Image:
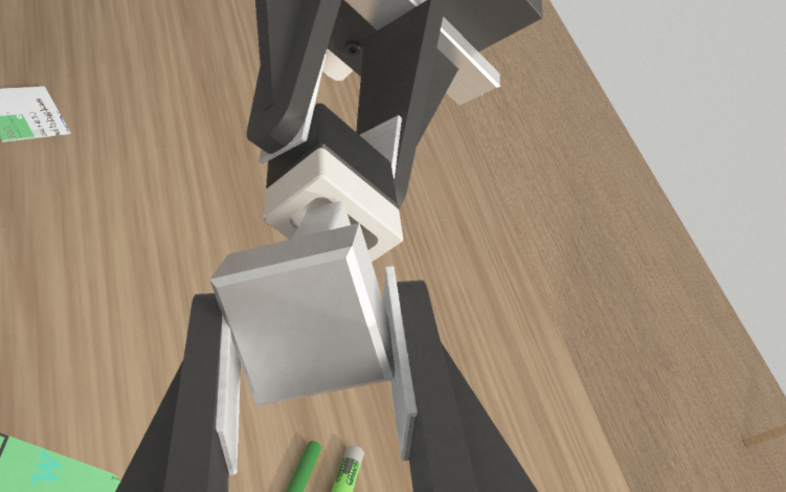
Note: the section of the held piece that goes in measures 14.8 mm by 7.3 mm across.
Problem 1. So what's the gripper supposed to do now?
Tilt the held piece's tail end 9.0 degrees right and 22.9 degrees away from the camera, pivoting on its tip. Turn it 25.3 degrees counterclockwise, as seen from its tail end. Then guide it straight in.
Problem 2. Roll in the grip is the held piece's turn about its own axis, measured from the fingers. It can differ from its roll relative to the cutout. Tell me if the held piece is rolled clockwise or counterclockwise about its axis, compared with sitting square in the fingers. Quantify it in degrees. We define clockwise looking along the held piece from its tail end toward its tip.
14.8 degrees counterclockwise
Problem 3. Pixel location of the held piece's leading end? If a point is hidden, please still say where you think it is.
(335, 241)
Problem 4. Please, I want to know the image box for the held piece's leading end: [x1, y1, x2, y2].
[305, 199, 365, 281]
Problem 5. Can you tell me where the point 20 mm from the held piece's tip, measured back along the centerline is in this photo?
(317, 288)
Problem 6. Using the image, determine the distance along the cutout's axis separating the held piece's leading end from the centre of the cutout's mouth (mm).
3.3
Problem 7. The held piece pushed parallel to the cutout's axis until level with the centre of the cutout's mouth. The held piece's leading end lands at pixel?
(335, 229)
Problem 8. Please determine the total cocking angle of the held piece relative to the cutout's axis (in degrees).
24.5
